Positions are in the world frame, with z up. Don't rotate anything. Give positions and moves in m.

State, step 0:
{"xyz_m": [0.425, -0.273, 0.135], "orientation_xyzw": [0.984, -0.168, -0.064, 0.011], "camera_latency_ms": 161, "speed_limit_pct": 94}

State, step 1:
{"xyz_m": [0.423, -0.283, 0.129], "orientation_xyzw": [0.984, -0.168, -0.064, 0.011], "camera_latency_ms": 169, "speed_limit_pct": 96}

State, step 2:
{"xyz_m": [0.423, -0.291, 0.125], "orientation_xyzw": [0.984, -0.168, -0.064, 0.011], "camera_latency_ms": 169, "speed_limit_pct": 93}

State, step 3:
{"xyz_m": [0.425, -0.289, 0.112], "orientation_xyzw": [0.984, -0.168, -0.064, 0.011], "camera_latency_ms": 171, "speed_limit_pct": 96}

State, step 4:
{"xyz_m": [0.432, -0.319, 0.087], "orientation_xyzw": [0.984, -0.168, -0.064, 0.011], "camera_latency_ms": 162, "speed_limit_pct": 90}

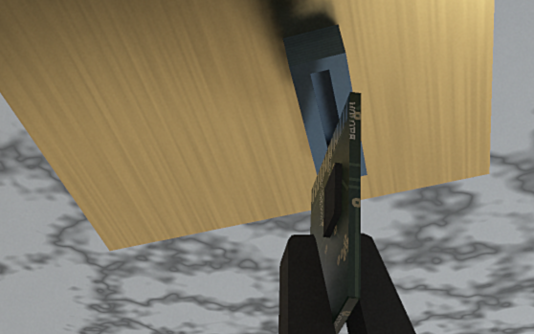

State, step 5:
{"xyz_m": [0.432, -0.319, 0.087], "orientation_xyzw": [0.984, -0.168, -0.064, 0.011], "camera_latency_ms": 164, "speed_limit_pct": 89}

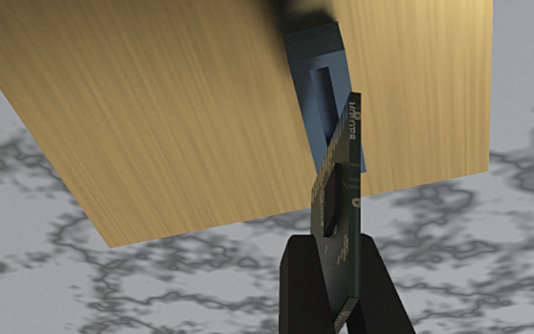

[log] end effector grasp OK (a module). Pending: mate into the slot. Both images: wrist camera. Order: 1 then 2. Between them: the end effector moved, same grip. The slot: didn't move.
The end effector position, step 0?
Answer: [0.425, -0.273, 0.135]
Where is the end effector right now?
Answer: [0.432, -0.319, 0.087]
